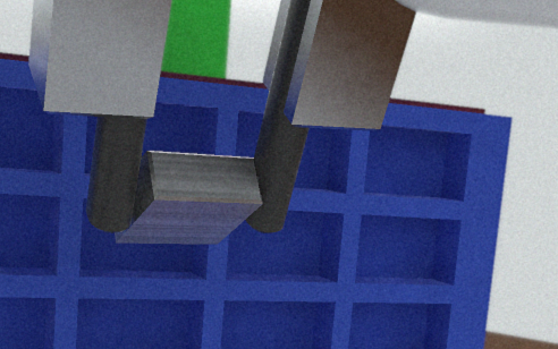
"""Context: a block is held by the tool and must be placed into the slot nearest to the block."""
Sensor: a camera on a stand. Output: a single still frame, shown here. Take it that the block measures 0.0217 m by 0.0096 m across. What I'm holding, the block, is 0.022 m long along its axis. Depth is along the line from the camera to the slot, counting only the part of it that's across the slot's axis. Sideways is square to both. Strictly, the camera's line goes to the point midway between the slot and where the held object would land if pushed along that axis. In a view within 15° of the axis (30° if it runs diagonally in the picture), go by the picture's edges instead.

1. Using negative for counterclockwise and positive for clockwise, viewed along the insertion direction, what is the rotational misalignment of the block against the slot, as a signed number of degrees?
-2°
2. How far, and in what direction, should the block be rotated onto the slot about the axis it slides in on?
2 degrees clockwise
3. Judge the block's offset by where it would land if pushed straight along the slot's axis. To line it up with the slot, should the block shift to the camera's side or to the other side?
the other side
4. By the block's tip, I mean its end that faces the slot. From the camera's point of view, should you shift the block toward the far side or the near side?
The far side
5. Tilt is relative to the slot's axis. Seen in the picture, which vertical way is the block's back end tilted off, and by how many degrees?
Up, 29°
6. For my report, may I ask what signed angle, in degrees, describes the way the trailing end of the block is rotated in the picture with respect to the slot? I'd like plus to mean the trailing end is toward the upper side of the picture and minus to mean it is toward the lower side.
+29°
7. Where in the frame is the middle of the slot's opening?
[146, 240]
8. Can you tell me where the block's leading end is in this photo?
[163, 222]
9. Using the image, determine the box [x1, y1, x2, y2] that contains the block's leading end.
[111, 201, 213, 242]
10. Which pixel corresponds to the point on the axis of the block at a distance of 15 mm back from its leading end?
[192, 191]
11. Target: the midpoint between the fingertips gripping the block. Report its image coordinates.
[187, 220]
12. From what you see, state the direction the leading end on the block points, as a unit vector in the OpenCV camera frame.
[-0.49, 0.31, 0.82]
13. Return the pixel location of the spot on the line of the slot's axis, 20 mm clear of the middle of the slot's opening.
[172, 252]
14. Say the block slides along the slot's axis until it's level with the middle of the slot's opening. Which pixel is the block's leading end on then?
[133, 210]
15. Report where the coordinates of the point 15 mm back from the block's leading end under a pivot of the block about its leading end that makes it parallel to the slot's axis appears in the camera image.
[186, 231]
